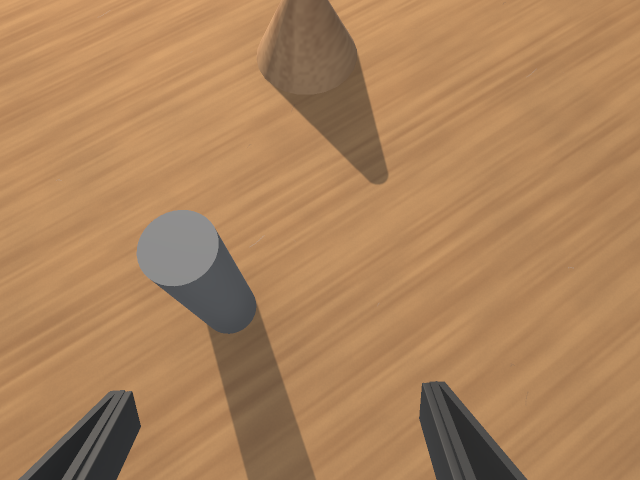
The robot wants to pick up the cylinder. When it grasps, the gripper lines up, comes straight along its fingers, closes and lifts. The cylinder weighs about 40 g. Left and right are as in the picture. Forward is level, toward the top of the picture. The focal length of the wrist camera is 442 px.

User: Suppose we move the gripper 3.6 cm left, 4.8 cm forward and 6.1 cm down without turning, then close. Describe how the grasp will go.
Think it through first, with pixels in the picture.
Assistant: Open fingertips: (124, 277) and (284, 273)
Their height above the table: 5.1 cm
Way in: clear.
The fingers overlap it by 2.4 cm from their tips.
Width at the pads: 2.5 cm
Once gripped, the pads press on it head-on.
Weight: about 40 g
Center of mass: (209, 283)
The pads can hold that.
Answer: It's held firmly, and lifts cleanly.

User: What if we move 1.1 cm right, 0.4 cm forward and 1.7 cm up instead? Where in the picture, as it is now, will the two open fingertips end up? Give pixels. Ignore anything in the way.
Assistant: (161, 386) and (494, 376)

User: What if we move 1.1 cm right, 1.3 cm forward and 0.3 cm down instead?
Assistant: (196, 351) and (460, 343)
